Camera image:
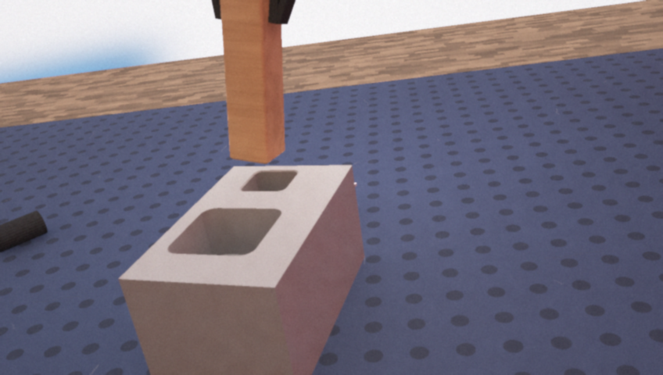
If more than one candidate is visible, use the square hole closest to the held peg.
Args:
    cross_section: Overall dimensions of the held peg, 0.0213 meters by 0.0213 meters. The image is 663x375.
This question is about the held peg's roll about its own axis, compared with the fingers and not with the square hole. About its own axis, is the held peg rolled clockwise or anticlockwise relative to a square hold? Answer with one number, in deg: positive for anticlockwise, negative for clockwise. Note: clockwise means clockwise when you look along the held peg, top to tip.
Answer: 0

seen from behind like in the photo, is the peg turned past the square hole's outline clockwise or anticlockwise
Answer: clockwise

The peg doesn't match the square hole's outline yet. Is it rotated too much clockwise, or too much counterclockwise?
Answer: It's rotated too much clockwise.

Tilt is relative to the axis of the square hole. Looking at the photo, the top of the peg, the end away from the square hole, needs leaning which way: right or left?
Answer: left

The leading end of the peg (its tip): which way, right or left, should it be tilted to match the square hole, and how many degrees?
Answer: Right, 8°

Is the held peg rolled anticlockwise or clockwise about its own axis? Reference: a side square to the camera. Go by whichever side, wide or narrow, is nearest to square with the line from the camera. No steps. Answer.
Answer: Clockwise

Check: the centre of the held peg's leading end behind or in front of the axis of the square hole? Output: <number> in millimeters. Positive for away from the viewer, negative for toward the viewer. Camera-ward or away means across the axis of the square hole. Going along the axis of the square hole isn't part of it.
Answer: -2.7
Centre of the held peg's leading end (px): [258, 155]
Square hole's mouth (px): [269, 180]
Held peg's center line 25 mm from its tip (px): [255, 106]
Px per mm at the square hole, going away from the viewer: 0.8
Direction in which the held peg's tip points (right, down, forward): [-0.01, 0.92, 0.40]
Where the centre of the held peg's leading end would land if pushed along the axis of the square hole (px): [263, 183]
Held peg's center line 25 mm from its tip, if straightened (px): [248, 107]
